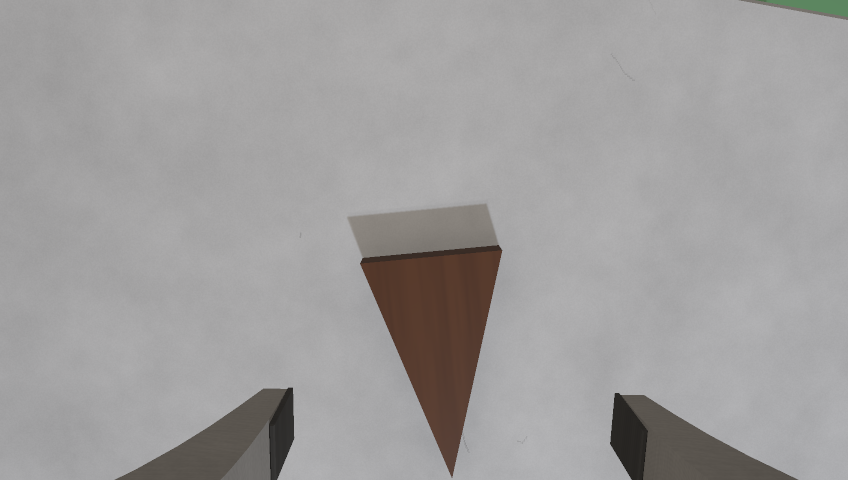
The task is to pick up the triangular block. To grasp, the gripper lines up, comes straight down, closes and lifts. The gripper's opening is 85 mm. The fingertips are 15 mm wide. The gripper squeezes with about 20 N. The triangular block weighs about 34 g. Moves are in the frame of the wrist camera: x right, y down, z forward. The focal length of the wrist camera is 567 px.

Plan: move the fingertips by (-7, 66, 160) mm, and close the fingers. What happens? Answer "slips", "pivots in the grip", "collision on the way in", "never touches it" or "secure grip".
secure grip
